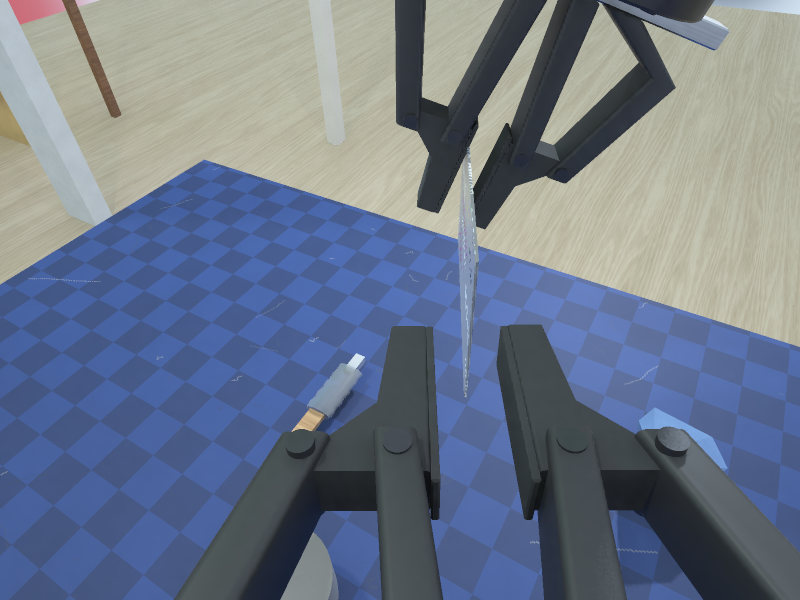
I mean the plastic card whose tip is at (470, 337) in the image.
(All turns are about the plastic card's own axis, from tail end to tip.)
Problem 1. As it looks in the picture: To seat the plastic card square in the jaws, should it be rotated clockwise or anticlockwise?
clockwise
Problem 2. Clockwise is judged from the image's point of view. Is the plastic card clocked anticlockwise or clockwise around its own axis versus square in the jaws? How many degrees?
anticlockwise, 20°
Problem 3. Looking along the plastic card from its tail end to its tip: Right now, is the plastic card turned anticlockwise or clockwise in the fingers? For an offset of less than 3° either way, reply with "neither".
clockwise
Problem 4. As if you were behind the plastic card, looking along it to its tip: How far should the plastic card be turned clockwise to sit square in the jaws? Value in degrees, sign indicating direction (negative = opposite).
-20
